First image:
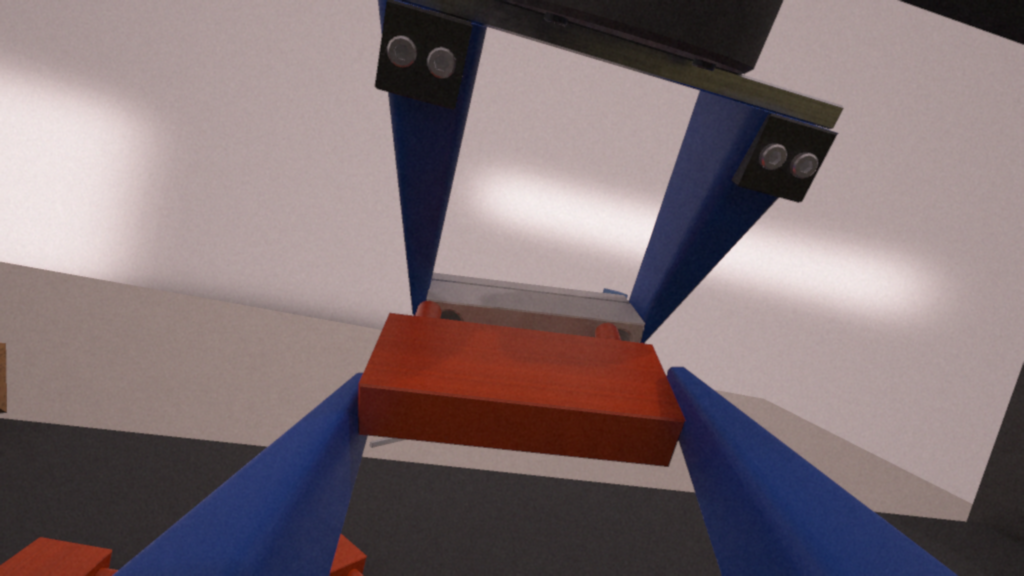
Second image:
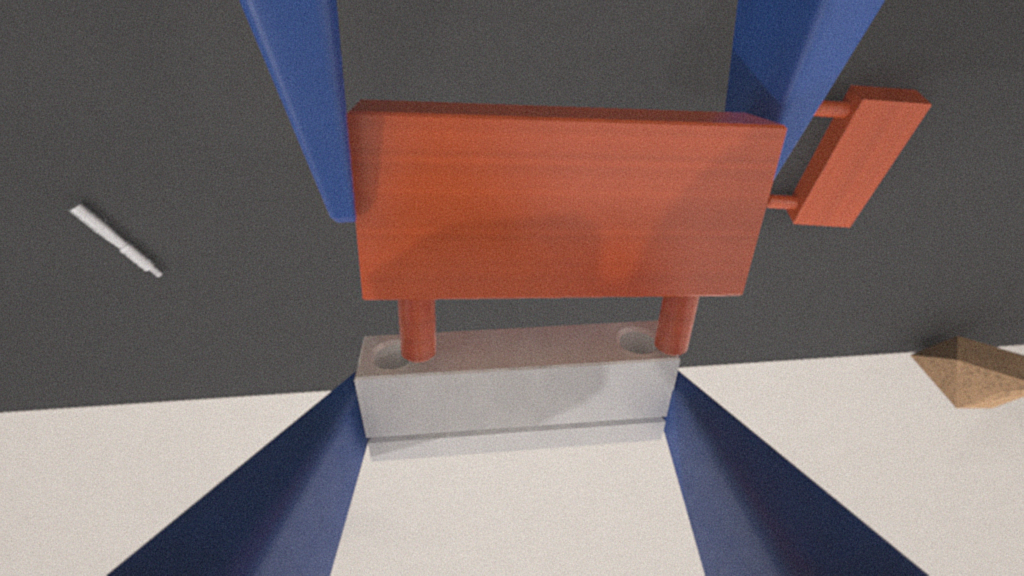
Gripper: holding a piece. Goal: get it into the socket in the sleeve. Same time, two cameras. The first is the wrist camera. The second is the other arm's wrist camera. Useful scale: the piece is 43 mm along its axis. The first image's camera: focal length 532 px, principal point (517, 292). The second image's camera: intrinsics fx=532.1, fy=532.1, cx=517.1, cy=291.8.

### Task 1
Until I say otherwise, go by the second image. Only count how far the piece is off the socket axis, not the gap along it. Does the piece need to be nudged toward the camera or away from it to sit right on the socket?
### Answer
Away from it

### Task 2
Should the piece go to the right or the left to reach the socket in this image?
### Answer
The left

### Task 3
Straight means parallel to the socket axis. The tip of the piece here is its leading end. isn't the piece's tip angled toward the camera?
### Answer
yes

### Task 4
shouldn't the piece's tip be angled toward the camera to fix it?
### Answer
no

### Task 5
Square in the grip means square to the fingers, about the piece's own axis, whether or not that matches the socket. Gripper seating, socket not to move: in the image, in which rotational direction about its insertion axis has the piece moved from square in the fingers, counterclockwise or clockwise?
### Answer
Clockwise

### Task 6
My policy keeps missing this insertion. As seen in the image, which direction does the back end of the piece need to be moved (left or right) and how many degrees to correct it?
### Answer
Left, 2 degrees
